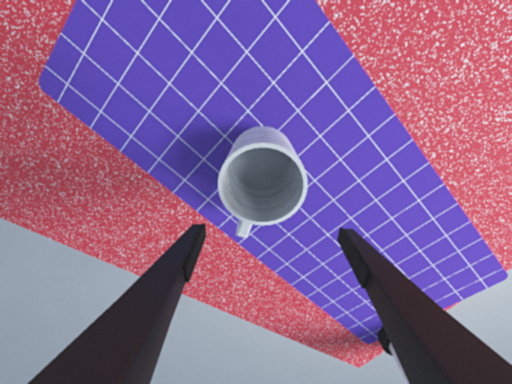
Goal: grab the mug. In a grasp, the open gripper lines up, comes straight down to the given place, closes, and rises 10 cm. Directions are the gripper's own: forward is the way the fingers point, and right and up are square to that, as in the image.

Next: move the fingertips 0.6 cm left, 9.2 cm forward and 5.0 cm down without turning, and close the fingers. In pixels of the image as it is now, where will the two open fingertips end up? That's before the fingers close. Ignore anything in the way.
[222, 219] and [299, 221]

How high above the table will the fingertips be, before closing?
4.4 cm

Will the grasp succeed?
Yes

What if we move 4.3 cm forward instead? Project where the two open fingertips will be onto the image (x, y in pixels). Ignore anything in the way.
[217, 200] and [321, 203]

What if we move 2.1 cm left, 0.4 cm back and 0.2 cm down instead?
[173, 235] and [307, 239]
